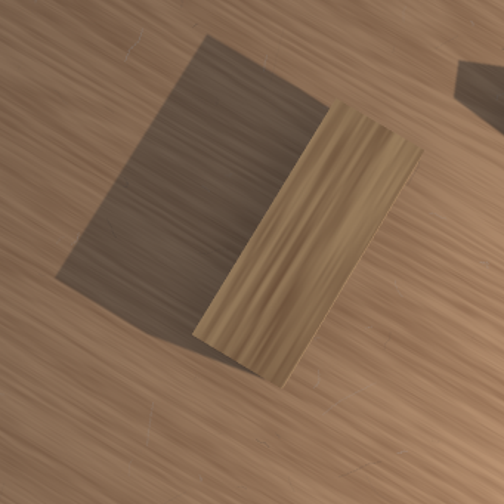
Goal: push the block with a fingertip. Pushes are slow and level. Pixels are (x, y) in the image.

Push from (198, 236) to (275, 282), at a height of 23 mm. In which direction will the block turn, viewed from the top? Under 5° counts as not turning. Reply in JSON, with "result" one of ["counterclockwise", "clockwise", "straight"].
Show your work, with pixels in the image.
In the image, it goes mostly right.
The center of mass is at (309, 245).
The push's line passes below the center of mass.
Pushing right, below the center of mass, turns it counterclockwise.
Answer: {"result": "counterclockwise"}
